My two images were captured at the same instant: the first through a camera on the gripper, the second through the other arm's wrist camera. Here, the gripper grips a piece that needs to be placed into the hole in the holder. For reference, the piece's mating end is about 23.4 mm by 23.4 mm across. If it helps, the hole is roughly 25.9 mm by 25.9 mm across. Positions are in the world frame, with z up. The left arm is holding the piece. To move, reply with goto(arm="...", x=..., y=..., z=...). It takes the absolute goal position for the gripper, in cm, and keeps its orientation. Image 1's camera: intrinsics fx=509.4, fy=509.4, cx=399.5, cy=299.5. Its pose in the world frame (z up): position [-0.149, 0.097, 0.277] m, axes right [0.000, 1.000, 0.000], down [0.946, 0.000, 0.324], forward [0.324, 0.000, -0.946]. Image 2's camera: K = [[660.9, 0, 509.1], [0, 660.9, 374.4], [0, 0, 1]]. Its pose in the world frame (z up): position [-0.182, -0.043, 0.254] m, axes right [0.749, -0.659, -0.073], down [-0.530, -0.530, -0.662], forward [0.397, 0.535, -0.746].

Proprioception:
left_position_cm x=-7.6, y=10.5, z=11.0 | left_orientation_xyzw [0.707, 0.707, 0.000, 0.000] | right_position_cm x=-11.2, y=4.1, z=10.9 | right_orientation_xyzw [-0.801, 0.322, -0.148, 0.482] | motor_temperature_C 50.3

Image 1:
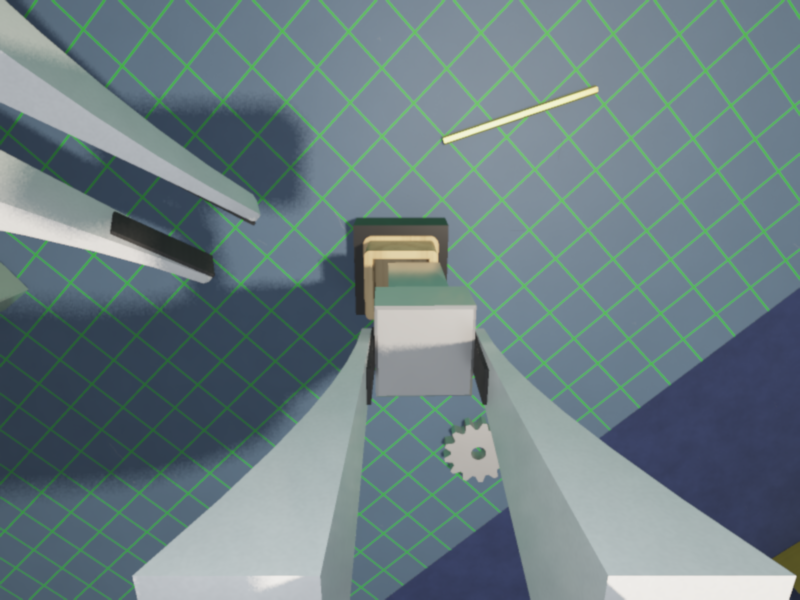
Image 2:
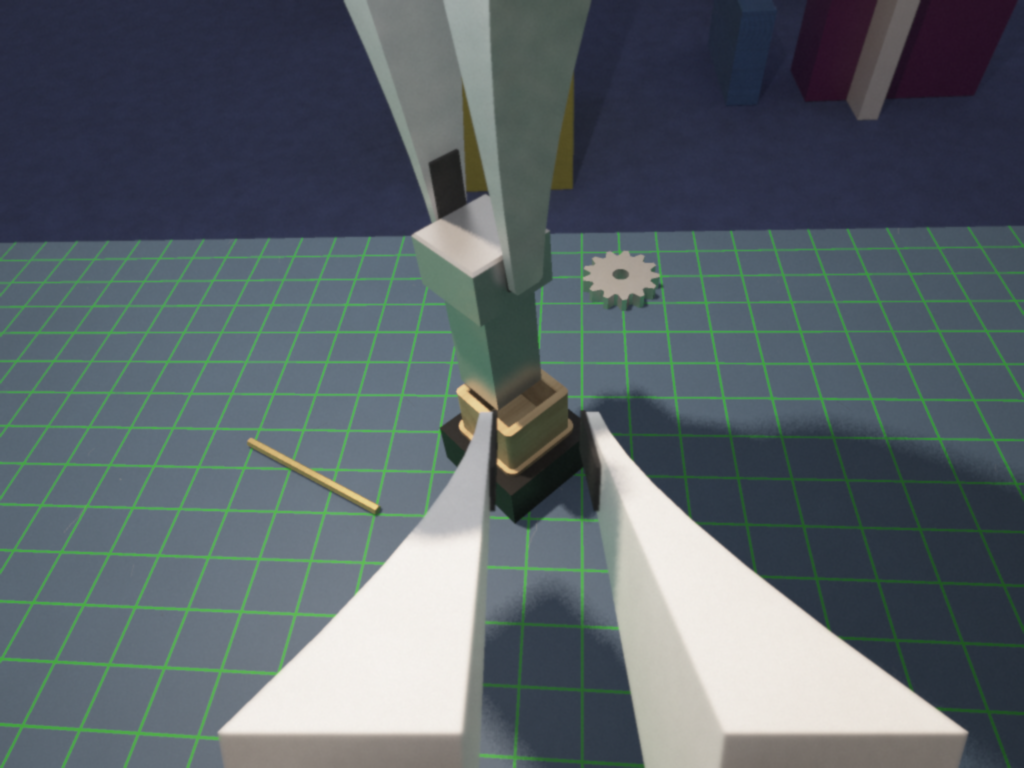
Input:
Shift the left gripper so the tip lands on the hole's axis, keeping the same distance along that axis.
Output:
goto(arm="left", x=-7.6, y=9.9, z=11.0)

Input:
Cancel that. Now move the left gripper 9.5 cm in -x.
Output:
goto(arm="left", x=-17.1, y=10.5, z=11.0)
